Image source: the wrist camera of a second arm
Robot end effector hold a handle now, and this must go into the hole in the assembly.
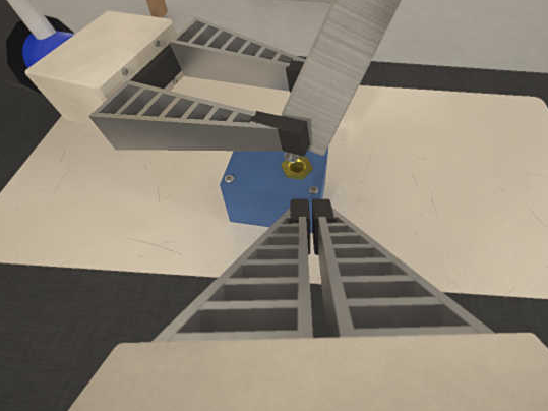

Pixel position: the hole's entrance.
x=296, y=165
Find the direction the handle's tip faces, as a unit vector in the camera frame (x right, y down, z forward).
[-0.39, 0.67, 0.64]
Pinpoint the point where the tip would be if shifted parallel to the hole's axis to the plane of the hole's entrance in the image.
x=290, y=168
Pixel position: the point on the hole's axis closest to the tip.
x=296, y=155
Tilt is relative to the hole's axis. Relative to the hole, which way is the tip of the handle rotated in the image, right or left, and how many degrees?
Left, 21 degrees
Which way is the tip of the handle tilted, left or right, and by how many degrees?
Left, 21 degrees
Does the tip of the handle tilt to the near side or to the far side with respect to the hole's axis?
near side
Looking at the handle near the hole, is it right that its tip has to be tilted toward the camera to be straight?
No
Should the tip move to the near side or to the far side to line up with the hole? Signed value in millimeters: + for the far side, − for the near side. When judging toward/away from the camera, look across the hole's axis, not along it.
2.1
